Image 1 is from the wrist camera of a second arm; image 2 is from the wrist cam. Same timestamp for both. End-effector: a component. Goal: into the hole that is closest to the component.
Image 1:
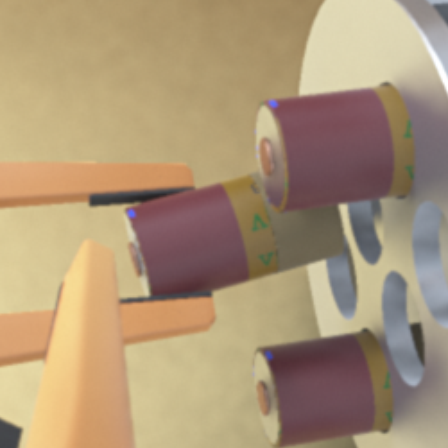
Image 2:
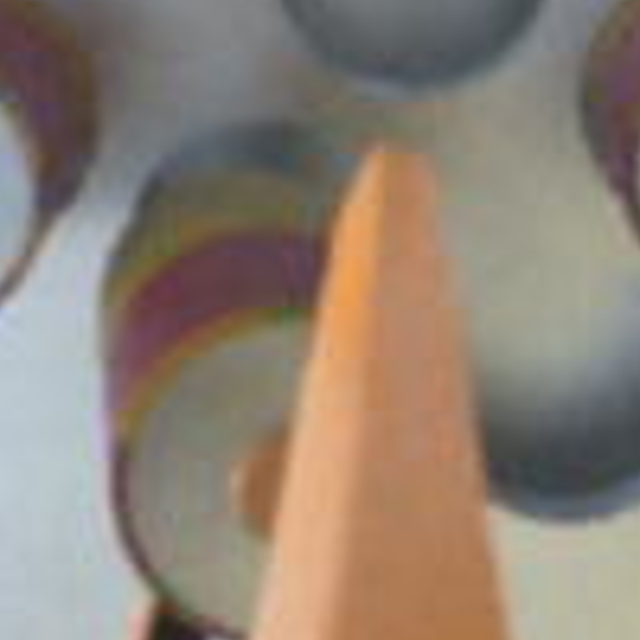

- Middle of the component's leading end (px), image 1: (326, 205)
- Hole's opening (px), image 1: (364, 211)
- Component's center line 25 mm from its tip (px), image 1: (233, 231)
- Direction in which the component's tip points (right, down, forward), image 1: [0.96, -0.26, 0.12]
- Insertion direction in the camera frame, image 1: [0.98, -0.12, 0.15]
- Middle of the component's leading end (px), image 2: (239, 307)
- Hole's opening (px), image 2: (267, 260)
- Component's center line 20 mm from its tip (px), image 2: (258, 367)
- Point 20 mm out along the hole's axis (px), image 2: (257, 323)
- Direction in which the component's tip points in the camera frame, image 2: [-0.19, -0.10, 0.98]
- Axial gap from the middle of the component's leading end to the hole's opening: 9.5 mm
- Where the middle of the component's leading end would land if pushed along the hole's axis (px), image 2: (245, 278)
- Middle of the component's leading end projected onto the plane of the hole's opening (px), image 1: (362, 200)
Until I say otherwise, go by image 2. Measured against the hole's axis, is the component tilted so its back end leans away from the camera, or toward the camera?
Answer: Toward
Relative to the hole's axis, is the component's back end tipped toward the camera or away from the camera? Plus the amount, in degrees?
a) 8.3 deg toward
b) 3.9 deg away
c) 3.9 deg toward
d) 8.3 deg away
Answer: c
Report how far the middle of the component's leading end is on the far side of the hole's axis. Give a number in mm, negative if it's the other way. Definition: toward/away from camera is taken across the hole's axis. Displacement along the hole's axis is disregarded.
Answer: 2.1
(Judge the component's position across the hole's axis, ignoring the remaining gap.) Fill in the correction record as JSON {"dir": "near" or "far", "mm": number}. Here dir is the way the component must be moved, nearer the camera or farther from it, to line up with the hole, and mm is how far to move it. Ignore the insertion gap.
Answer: {"dir": "near", "mm": 2.1}
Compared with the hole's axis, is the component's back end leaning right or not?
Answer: Yes
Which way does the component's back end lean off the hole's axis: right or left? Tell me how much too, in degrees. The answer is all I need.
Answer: 7.1 deg right
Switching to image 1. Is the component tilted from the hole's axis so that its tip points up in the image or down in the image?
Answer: Up
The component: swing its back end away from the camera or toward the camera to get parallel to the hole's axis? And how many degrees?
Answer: 2.6 deg toward
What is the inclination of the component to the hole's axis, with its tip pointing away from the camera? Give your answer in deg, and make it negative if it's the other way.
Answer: -2.6
